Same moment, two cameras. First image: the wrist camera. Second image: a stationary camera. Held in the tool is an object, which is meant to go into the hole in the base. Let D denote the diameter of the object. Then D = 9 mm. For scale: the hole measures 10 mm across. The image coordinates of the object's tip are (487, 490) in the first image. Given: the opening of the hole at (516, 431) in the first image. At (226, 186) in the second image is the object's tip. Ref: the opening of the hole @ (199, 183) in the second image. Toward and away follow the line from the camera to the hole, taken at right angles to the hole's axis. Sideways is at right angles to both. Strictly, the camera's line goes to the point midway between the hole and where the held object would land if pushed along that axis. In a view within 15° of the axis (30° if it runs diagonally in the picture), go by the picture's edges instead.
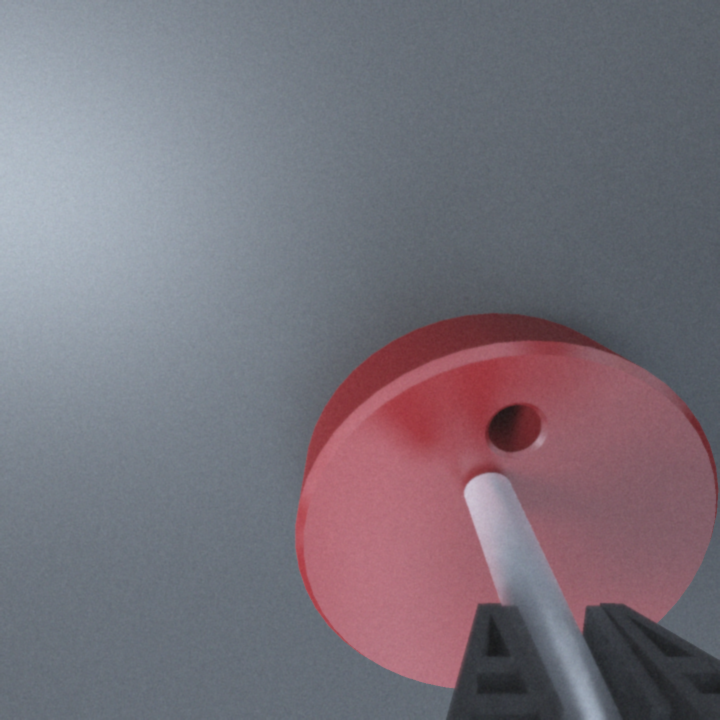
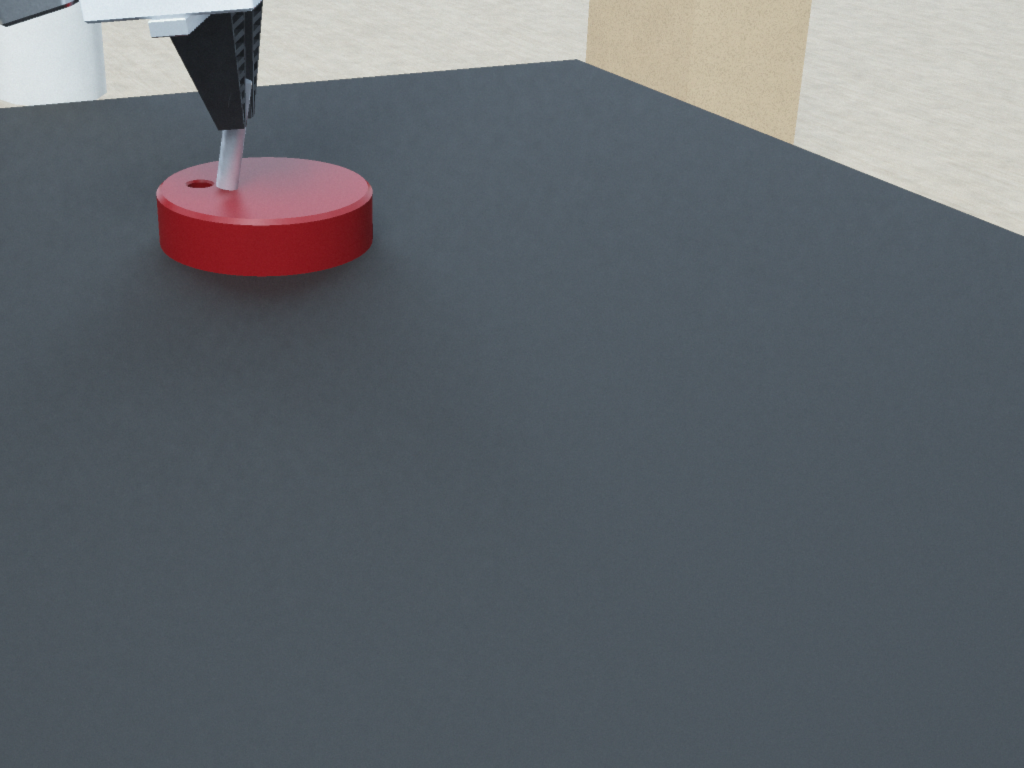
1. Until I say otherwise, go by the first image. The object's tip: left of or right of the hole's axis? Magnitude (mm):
10.3 mm left
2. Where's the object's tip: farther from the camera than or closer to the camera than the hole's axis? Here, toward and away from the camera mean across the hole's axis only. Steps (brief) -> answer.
The first image: tip at (487, 490), hole at (516, 431)
The second image: tip at (226, 186), hole at (199, 183)
Let g be the gap along the axis, d the offset away from the first image's camera, and s the offset to the right in the first image
s ≈ -10.3 mm
In the first image it looks 6.3 mm out along the axis: 0.57 g + 0.82 d + 0.08 s = 6.3
In the second image it looks -1.4 mm out along the axis: 0.95 g + 0.09 d + 0.28 s = -1.4
Solving: g = 0.8 mm, d = 8.1 mm
=> farther
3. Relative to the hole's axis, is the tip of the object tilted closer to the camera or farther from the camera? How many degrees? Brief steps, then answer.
Tip at (487, 490)
30 mm back along its center line: (554, 655)
If it were straight, that would be at (555, 631)
The difference has a component of 25.4 px farther from the camera
At about 5.54 px/mm, that's 25.4 / 5.54 = 4.6 mm
Its back end leans asin(4.6 / 30) = 9° that way, so its tip points closer to the camera
=> 9° closer
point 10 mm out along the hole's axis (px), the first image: (538, 460)
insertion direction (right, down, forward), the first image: [-0.02, -0.33, 0.94]
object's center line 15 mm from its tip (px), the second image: (231, 151)
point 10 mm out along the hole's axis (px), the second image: (198, 160)
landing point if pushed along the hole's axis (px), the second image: (227, 188)
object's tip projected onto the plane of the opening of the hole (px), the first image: (486, 487)
